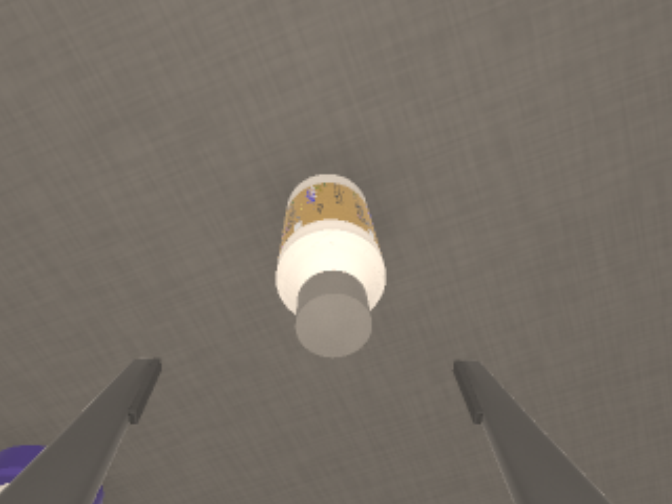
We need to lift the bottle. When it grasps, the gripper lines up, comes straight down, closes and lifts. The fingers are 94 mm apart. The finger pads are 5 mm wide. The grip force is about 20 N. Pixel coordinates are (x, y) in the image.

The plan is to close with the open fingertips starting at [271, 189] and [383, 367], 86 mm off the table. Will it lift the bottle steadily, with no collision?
Yes.
